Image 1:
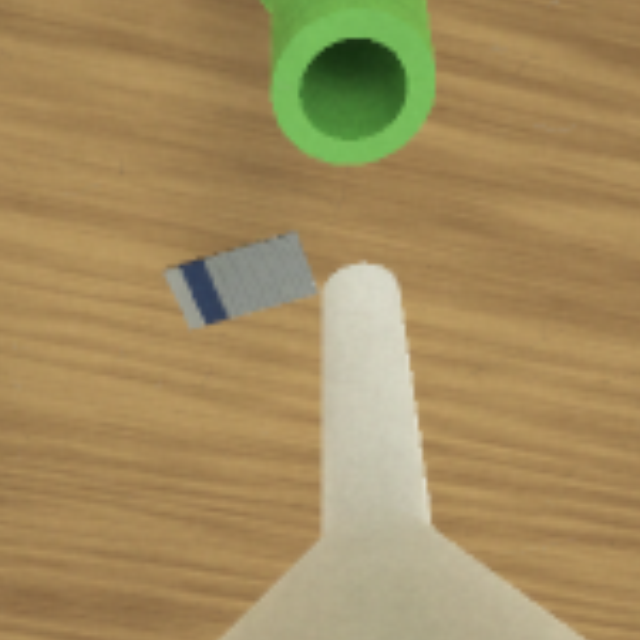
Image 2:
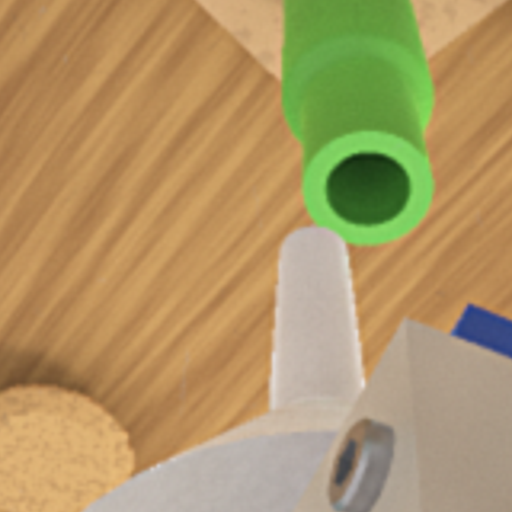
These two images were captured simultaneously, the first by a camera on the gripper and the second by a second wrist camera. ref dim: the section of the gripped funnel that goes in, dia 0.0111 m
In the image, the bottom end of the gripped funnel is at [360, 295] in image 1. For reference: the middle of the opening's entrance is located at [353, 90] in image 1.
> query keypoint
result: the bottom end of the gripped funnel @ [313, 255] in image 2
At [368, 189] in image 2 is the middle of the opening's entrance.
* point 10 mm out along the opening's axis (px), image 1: [357, 140]
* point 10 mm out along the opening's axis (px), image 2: [371, 221]
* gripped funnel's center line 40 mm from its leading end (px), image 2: [319, 450]
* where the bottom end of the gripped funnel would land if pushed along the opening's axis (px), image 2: [311, 168]
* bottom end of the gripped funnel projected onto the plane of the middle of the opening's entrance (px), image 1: [351, 161]

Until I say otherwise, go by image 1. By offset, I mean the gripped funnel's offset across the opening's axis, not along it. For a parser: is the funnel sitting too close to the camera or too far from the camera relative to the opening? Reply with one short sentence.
It is too far from the camera.

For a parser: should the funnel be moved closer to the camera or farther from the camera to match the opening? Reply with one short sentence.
It should be moved closer to the camera.

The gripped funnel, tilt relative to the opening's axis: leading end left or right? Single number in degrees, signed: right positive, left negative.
0
